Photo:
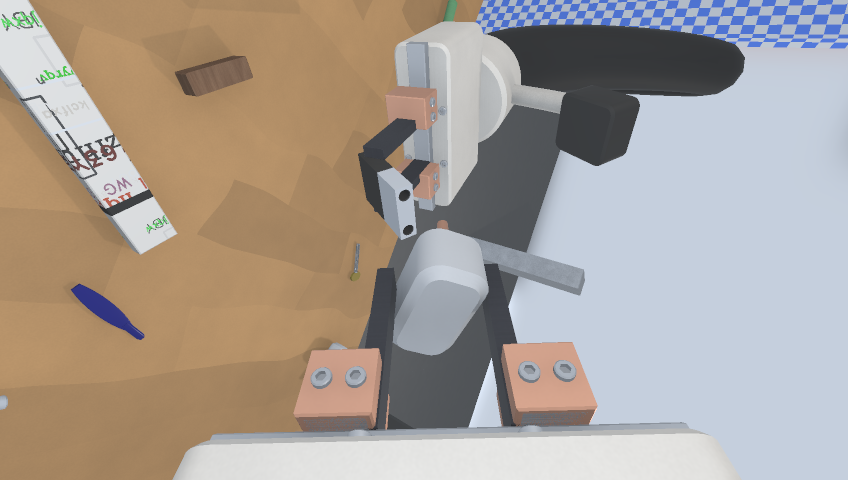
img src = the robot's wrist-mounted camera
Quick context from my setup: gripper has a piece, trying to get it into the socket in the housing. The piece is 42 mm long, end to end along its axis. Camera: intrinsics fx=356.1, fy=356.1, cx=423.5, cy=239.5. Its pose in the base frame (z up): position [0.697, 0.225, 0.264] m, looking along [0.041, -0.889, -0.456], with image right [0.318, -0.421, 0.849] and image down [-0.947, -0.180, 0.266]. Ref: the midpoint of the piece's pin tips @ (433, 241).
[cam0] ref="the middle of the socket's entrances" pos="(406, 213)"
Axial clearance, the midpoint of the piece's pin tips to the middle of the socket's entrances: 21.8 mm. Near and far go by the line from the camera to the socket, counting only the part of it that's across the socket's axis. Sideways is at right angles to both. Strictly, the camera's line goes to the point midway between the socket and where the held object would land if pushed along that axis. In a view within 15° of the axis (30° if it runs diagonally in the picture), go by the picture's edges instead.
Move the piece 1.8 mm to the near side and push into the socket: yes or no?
No. Swing the piece's back end 24 degrees right and 18 degrees to the far side, pivoting on its tip. Twist it 25 degrees counterclockwise, as seen from its back end. Then make that move, and push it straight in.

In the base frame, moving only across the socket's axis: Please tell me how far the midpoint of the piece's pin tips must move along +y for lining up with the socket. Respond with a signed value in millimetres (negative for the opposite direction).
1.7

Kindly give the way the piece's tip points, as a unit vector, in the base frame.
[0.61, -0.60, -0.52]

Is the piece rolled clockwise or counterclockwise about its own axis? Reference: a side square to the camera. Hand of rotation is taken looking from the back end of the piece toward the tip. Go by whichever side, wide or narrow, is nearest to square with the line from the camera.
clockwise

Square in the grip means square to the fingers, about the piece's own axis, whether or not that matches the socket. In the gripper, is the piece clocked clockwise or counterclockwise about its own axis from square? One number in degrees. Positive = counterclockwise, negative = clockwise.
-24

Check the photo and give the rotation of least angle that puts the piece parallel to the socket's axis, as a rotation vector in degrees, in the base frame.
[22, 20, 2]

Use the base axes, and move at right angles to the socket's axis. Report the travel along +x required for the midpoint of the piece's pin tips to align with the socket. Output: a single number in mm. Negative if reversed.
0.6

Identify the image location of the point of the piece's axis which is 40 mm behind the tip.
(435, 317)

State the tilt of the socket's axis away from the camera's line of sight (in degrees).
42 degrees

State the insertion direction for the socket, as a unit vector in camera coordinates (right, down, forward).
[-0.50, -0.53, 0.68]

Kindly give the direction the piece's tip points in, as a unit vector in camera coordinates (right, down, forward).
[0.00, -0.61, 0.80]

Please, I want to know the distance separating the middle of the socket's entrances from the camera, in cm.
16.0 cm

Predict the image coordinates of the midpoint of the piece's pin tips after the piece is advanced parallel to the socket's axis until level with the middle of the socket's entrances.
(408, 215)
